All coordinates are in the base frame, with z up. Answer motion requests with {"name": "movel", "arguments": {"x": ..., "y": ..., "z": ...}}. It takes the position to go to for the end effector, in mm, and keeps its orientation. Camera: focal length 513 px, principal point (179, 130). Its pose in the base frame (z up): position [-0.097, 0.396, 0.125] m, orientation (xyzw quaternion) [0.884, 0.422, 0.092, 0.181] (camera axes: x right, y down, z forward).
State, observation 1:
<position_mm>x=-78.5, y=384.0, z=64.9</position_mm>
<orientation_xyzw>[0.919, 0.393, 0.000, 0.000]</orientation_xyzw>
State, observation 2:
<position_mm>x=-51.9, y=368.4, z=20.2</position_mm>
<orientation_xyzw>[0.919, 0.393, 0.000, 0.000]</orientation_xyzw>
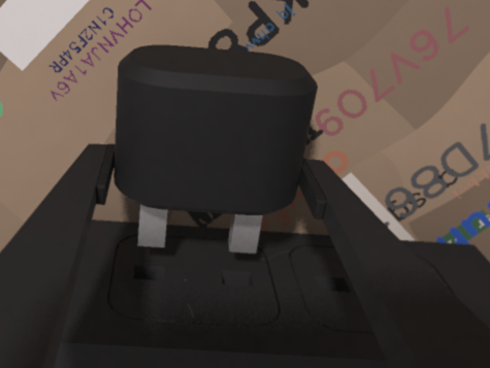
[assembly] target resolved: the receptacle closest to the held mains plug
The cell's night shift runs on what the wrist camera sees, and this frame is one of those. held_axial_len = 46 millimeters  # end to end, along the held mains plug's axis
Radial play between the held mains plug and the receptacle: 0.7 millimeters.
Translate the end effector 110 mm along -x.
{"name": "movel", "arguments": {"x": -161.9, "y": 368.4, "z": 20.2}}
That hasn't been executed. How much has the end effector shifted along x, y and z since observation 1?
x=26.6, y=-15.6, z=-44.7
